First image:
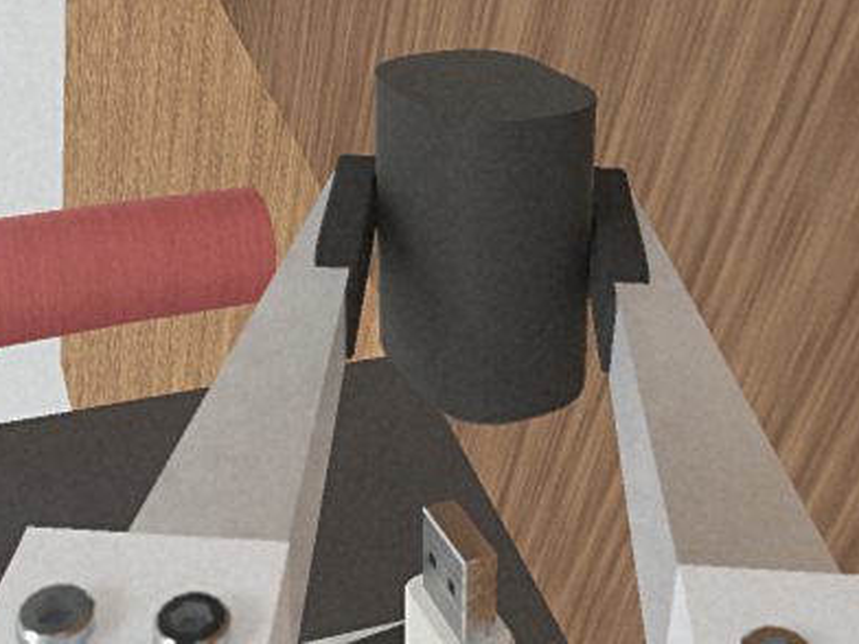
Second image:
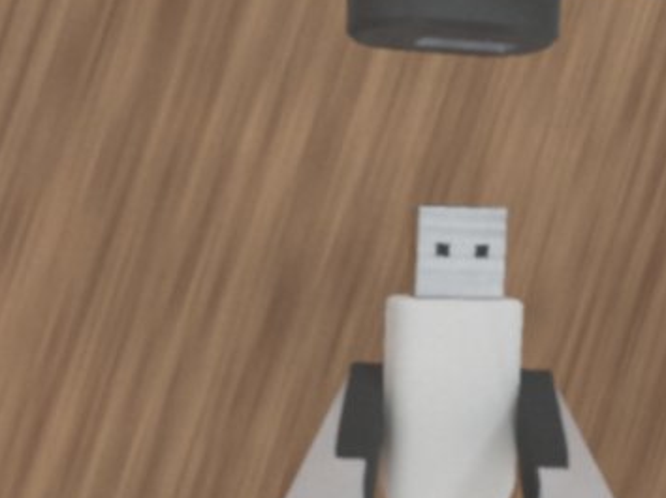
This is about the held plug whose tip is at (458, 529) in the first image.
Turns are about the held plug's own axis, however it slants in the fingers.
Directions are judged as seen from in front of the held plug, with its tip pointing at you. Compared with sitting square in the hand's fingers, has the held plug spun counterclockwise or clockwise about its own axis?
counterclockwise
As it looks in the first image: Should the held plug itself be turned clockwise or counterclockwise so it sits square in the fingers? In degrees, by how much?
clockwise, 17°
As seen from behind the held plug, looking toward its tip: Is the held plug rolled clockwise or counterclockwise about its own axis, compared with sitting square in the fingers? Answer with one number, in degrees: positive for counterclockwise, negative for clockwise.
-17
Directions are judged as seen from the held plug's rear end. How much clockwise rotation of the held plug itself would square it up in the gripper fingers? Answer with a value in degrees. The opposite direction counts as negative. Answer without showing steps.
-17
